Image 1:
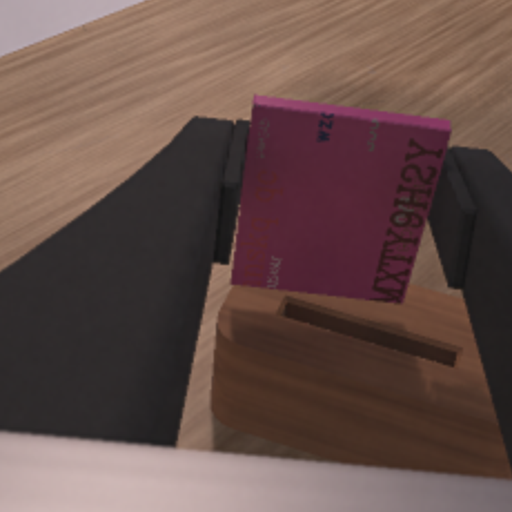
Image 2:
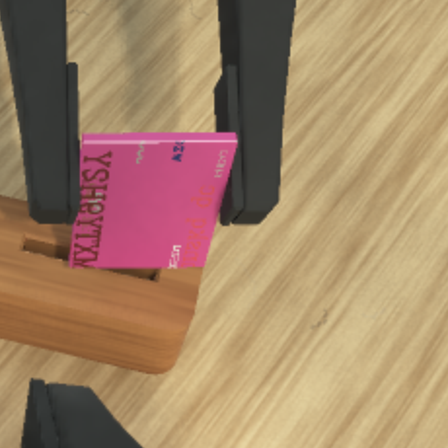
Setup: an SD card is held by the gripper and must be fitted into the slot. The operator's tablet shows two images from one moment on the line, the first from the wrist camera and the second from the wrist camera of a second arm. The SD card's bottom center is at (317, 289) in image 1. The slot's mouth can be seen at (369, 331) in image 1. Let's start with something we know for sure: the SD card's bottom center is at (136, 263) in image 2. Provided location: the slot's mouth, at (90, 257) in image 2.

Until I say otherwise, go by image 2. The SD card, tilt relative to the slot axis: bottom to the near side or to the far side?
Near side
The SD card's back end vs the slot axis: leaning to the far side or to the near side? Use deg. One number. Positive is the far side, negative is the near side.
4.2
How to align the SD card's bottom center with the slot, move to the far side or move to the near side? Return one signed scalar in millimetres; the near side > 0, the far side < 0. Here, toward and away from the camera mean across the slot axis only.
-1.5
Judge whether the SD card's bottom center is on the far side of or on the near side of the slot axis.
Near side
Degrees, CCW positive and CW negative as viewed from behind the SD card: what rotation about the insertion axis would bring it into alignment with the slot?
-15.1°
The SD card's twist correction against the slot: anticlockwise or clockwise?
The twist correction is clockwise.
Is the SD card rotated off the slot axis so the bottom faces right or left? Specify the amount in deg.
2.6° right
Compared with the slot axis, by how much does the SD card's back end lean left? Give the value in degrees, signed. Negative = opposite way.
2.6
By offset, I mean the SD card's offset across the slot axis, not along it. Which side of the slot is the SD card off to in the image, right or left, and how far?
Right, 8.3 mm
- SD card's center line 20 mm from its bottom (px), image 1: (338, 184)
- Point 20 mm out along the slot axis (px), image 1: (391, 220)
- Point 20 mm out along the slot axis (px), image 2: (103, 191)
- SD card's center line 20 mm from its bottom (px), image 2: (150, 188)
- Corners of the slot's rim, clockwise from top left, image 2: (26, 235), (158, 266), (155, 279), (22, 248)
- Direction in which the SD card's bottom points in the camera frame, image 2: [-0.02, 0.57, 0.82]
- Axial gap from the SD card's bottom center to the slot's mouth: 3.4 mm
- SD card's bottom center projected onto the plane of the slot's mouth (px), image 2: (133, 274)
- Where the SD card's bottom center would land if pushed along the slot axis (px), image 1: (314, 307)
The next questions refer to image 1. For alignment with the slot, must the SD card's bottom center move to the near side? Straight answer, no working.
Yes
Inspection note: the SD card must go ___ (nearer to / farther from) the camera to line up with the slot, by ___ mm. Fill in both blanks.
Nearer to, 2.6 mm
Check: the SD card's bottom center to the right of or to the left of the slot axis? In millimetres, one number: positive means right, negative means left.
-8.1
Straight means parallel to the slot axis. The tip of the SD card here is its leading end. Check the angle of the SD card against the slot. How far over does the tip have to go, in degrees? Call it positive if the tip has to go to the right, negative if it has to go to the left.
+2.0°
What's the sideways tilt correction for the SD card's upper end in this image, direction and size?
Left, 2.0°
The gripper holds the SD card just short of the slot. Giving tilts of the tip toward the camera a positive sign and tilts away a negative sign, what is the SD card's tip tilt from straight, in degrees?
-4.5°
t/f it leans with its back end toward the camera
true
